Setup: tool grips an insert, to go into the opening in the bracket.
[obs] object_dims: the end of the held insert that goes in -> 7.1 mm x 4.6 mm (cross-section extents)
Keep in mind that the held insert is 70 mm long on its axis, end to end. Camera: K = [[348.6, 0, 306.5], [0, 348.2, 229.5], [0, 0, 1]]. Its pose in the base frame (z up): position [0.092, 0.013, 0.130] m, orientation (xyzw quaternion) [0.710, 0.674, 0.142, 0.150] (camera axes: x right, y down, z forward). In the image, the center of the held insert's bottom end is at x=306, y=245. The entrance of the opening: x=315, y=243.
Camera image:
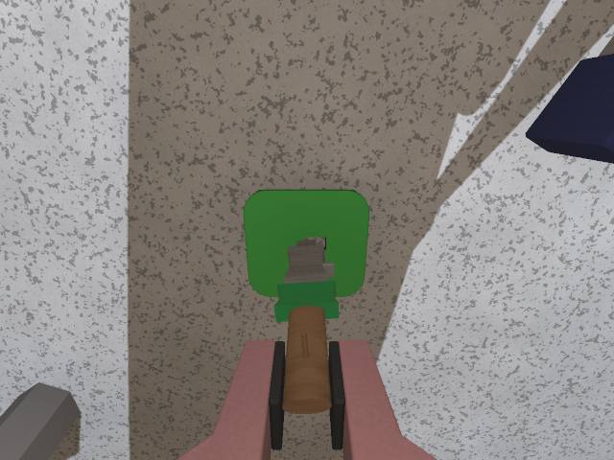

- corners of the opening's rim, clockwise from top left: x=305, y=237, x=325, y=237, x=325, y=249, x=305, y=249
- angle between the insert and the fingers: 0.0 deg
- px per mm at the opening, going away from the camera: 2.4
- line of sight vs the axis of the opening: 26.1 deg
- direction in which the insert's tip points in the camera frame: [0.00, -0.40, 0.91]
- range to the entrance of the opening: 13.2 cm
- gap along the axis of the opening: 1.5 mm
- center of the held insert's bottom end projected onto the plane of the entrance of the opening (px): x=306, y=243

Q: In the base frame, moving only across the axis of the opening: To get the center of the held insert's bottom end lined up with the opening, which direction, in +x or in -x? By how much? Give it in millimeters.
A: +x, 0.2 mm

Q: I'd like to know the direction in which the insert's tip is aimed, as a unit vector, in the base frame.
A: [0.00, 0.00, -1.00]

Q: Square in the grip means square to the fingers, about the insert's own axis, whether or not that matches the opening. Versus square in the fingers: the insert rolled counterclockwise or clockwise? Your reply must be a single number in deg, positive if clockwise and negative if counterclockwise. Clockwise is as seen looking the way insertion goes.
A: -4.1

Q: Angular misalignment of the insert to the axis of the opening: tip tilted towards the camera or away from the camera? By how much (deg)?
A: 0.0 deg

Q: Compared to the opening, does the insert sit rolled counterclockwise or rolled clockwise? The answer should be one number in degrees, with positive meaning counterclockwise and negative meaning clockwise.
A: +4.1

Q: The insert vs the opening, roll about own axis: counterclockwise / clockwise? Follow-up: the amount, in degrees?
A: counterclockwise, 4.1 deg
